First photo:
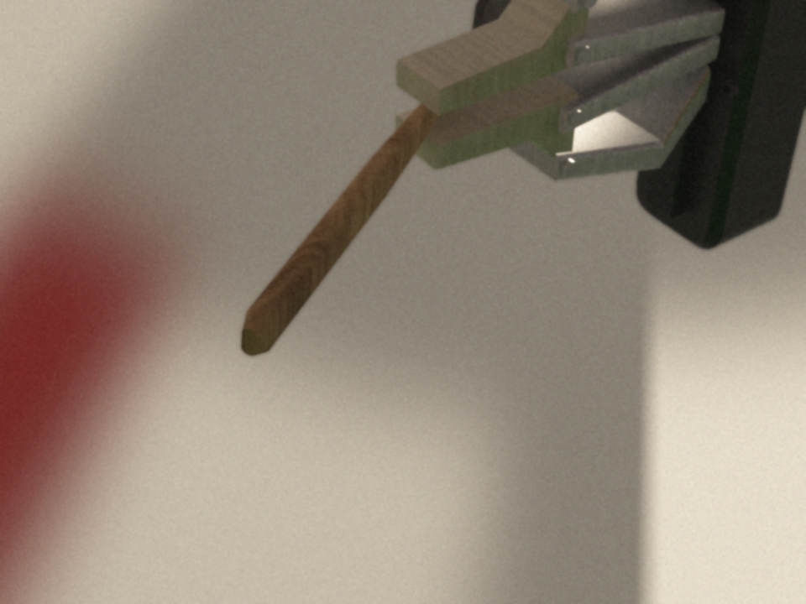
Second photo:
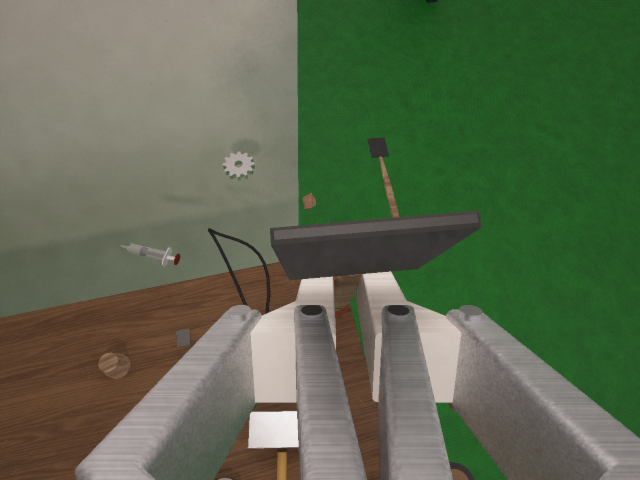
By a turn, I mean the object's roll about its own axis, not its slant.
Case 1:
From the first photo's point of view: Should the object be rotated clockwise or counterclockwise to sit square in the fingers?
counterclockwise

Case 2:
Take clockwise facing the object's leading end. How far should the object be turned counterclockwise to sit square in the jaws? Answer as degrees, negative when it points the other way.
+5

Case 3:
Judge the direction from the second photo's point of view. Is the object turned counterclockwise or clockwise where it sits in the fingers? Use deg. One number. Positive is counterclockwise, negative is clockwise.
+5
